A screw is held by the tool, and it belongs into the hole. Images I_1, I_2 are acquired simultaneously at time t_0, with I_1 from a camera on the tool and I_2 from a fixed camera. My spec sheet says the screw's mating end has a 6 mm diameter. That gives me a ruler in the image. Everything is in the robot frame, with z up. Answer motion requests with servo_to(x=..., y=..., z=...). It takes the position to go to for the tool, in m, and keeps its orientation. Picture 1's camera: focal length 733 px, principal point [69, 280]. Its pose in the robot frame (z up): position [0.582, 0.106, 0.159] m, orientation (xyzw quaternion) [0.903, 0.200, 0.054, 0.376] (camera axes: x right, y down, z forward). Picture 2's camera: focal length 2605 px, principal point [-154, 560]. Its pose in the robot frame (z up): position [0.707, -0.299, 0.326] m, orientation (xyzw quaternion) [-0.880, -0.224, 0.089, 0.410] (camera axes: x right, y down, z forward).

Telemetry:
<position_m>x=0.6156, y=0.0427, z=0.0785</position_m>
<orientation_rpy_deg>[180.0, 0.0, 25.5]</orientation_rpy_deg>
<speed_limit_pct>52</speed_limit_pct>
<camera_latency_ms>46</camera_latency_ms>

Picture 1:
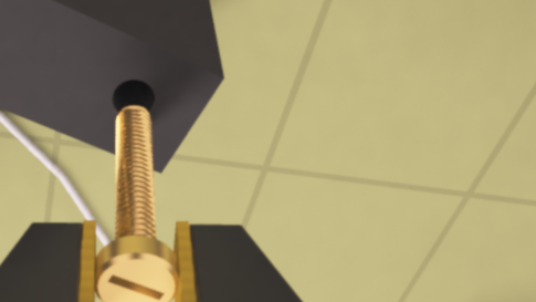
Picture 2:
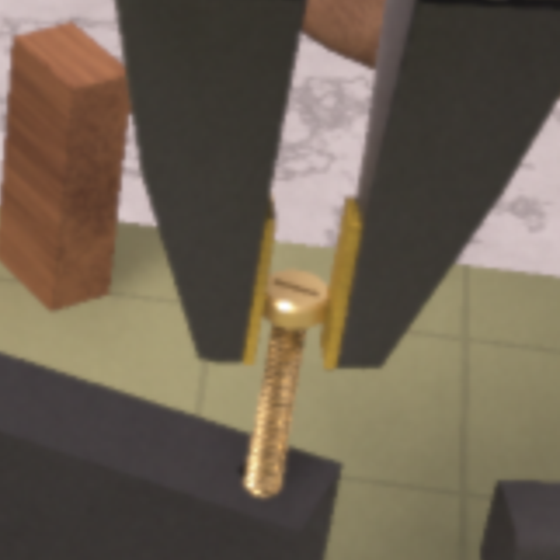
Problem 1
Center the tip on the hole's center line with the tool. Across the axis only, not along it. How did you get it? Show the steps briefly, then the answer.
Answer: Now at x=0.6156, y=0.0427, z=0.0785
Move by x=-0.0018, y=0.0035, z=0.0000
x: 0.6156 - 0.0018 = 0.6138
y: 0.0427 + 0.0035 = 0.0462
z: 0.0785 + 0.0000 = 0.0785
Answer: servo_to(x=0.6138, y=0.0462, z=0.0785)

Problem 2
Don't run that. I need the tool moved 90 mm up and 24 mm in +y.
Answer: servo_to(x=0.6156, y=0.0667, z=0.1685)

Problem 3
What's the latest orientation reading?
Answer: [180.0, 0.0, 25.5]
